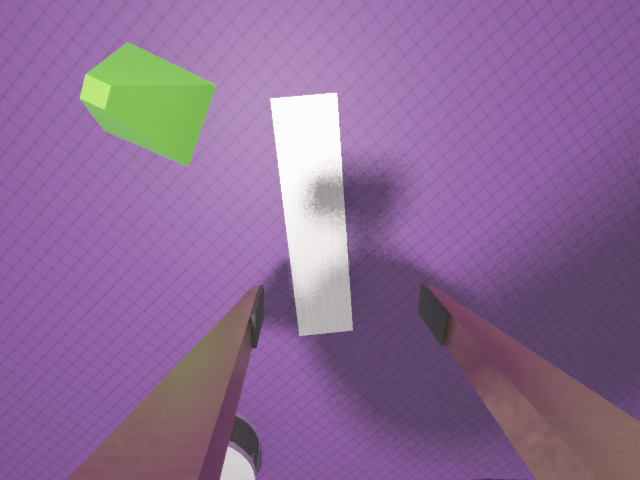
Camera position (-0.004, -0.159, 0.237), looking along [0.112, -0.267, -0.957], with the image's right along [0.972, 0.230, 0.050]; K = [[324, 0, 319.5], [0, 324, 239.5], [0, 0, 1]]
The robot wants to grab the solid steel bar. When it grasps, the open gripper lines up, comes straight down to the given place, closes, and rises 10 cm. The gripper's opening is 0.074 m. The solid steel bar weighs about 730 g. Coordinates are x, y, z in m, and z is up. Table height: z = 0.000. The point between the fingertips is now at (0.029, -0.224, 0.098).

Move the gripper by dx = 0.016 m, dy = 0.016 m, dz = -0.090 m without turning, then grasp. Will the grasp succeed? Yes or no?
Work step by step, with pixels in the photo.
Open fingertips: (304, 226) and (404, 227)
Their height above the table: 0.008 m
Way in: a finger hits the solid steel bar at (302, 238).
Answer: No

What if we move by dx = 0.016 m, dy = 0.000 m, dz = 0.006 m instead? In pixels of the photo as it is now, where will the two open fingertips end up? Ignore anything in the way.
(297, 311) and (454, 309)

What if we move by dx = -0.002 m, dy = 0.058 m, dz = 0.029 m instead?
(278, 185) and (492, 188)

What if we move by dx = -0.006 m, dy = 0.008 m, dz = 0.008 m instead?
(252, 289) and (418, 288)

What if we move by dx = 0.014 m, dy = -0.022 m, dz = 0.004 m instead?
(284, 350) and (435, 347)
